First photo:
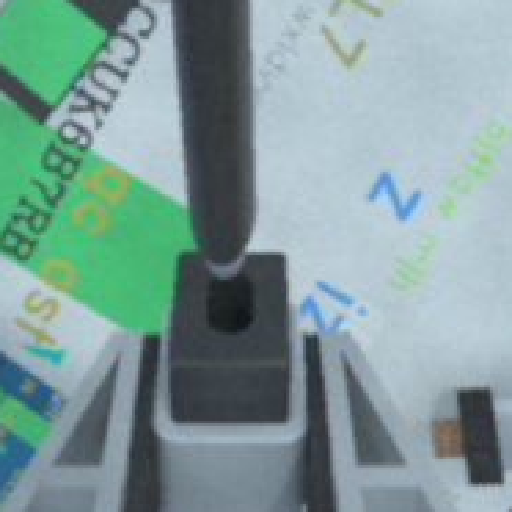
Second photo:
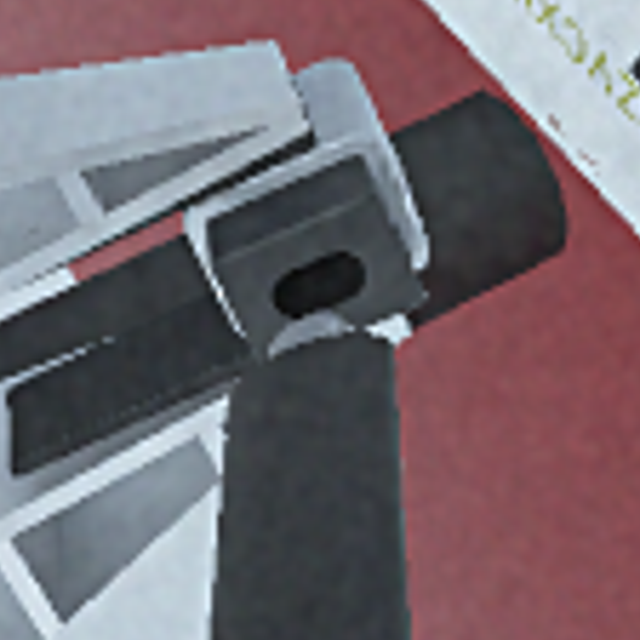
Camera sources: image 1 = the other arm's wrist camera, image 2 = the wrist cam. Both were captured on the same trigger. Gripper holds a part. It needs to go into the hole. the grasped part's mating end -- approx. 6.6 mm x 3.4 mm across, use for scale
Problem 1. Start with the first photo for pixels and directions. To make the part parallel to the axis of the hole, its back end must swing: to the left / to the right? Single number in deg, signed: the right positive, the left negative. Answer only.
+2
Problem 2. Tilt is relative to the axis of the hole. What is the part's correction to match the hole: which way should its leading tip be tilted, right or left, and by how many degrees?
Left, 2 degrees
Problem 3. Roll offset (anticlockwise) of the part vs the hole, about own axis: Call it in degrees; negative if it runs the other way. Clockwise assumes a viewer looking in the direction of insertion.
+1
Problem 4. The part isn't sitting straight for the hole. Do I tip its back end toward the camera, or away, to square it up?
Away
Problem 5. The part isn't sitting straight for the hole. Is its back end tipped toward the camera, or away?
Toward
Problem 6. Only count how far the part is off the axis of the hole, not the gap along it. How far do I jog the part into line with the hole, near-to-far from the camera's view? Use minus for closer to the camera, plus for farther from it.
+1.2 mm
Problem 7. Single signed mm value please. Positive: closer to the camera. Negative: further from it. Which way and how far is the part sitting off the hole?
1.2
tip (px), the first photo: x=225, y=258
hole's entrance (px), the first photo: x=230, y=302
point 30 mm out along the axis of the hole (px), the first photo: x=228, y=8
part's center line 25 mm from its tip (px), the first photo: x=212, y=23
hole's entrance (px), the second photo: x=319, y=285
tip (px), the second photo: x=311, y=329
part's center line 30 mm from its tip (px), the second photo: x=307, y=587
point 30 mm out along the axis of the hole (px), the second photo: x=373, y=513
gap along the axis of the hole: 0.0063 m
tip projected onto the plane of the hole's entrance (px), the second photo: x=302, y=288
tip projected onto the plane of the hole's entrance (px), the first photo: x=226, y=312
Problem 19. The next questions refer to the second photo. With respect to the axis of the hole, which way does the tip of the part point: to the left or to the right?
right
